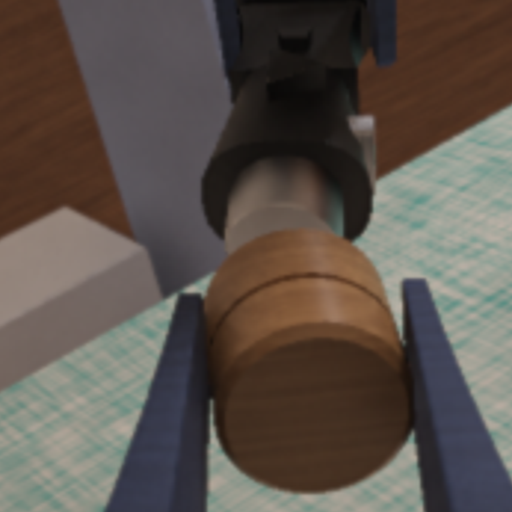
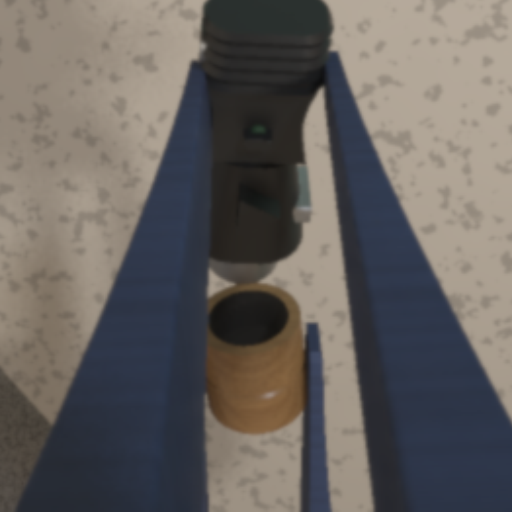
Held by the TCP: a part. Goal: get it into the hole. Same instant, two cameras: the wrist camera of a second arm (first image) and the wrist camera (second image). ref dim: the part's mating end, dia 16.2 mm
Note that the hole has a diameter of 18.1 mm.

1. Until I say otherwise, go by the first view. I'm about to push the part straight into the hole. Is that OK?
Not yet. Tilt the part's back end 11.1° to the left and 12.8° away from the viewer, pivoting on its tip. Then guide it straight in.
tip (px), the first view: (282, 249)
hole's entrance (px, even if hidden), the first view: (294, 310)
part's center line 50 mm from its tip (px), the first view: (299, 41)
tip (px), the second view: (240, 254)
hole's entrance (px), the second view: (248, 317)
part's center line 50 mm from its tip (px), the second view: (260, 79)
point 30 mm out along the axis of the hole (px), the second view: (234, 204)
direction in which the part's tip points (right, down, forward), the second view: [-0.06, 0.78, 0.62]
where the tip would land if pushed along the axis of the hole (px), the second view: (248, 316)
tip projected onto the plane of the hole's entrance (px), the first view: (295, 311)
